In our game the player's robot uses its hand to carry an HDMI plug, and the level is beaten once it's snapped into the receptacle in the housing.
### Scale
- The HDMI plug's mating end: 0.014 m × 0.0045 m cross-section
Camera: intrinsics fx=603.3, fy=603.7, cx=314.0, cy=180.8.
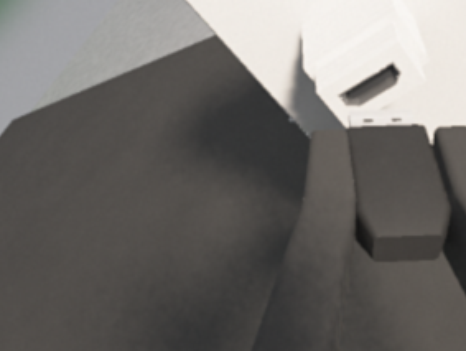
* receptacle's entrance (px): (371, 87)
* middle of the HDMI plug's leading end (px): (379, 117)
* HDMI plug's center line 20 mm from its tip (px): (391, 174)
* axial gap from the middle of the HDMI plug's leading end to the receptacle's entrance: 10.9 mm
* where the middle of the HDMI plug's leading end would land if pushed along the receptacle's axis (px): (373, 90)
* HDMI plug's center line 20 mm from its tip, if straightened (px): (391, 174)
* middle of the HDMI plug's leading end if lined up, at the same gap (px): (376, 113)
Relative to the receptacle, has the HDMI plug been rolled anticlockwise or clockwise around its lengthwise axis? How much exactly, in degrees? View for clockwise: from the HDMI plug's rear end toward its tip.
35 degrees clockwise
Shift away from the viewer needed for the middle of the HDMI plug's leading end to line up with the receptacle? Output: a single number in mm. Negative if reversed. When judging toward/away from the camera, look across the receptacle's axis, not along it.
-1.2
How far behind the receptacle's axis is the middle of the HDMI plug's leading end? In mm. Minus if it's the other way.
1.2
